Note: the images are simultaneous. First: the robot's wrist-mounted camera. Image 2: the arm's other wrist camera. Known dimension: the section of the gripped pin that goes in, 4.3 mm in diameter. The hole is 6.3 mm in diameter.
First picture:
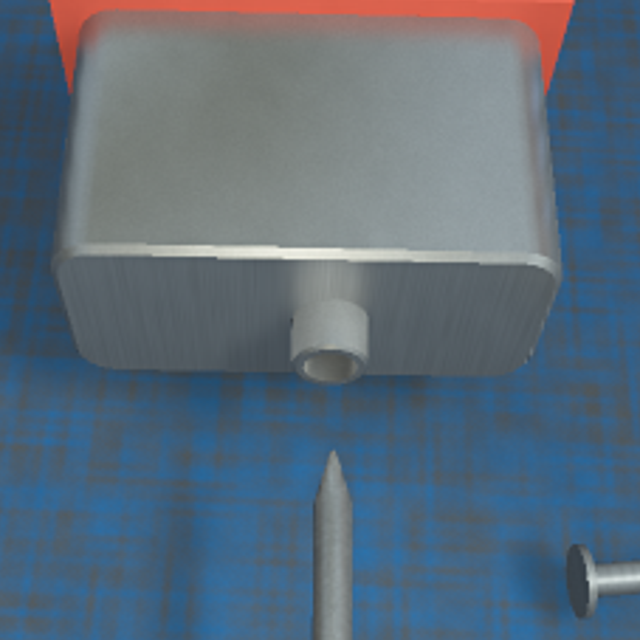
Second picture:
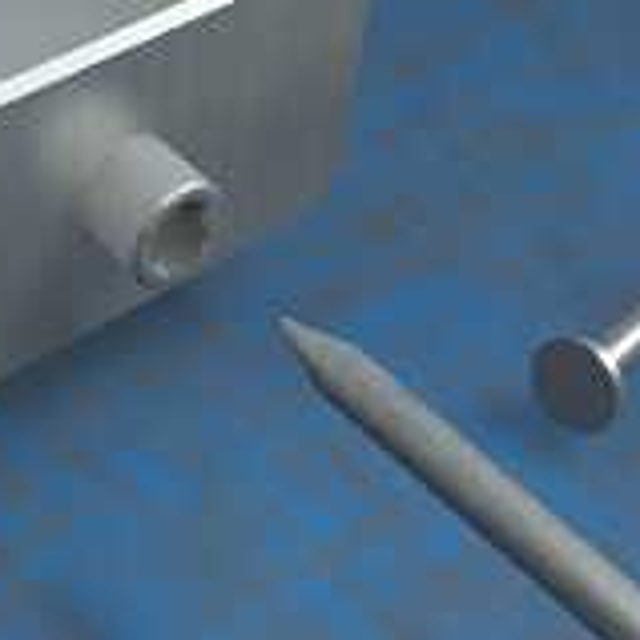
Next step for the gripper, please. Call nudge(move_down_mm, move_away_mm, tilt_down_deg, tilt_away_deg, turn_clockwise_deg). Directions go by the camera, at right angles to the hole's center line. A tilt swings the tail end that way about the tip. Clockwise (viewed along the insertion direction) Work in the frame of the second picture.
nudge(0.2, -0.3, 0, 0, 0)

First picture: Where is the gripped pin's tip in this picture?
[333, 451]

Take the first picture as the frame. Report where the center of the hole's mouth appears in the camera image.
[330, 367]

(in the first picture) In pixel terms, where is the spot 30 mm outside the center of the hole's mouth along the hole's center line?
[330, 610]

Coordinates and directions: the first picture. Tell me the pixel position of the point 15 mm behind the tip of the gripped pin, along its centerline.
[332, 575]

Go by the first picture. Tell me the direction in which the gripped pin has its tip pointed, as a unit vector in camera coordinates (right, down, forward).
[0.02, -0.91, 0.41]

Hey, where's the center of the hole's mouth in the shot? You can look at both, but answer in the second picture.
[181, 238]

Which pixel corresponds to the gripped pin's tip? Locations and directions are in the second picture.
[281, 321]

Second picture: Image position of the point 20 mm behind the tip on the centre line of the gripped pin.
[472, 486]

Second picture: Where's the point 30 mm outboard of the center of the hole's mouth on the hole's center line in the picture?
[460, 478]

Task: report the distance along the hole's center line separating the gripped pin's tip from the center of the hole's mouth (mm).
11.0

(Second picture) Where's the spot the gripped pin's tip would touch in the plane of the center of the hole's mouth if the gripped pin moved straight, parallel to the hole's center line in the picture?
[184, 238]

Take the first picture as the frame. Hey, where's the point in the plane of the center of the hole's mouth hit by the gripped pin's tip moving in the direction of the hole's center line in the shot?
[333, 368]

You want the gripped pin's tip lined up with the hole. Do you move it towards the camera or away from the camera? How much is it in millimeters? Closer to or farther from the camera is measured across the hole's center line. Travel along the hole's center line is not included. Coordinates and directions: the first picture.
0.2 mm towards

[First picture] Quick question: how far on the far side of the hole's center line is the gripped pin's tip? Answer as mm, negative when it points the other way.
0.2

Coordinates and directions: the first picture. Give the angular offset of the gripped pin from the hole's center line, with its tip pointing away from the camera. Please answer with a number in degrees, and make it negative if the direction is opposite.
0
